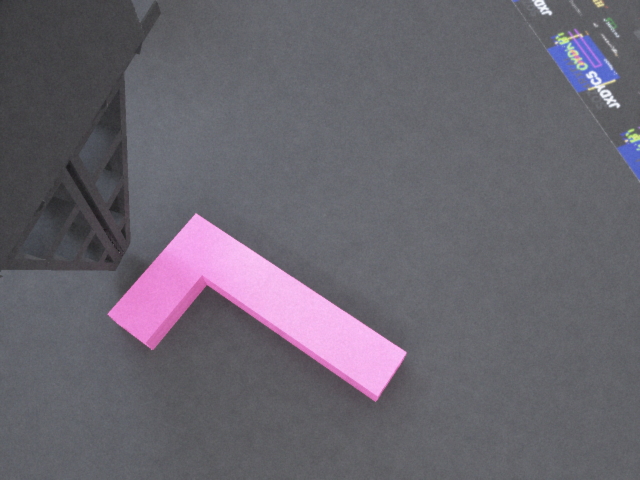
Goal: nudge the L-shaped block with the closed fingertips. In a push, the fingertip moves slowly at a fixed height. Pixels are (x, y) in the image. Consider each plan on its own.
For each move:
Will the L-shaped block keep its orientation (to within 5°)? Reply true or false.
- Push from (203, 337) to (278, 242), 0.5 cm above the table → false
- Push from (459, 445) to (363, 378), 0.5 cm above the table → true
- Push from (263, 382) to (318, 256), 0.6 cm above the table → false
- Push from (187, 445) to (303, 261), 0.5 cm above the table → false
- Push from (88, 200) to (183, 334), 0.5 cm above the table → false
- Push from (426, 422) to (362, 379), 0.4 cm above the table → true
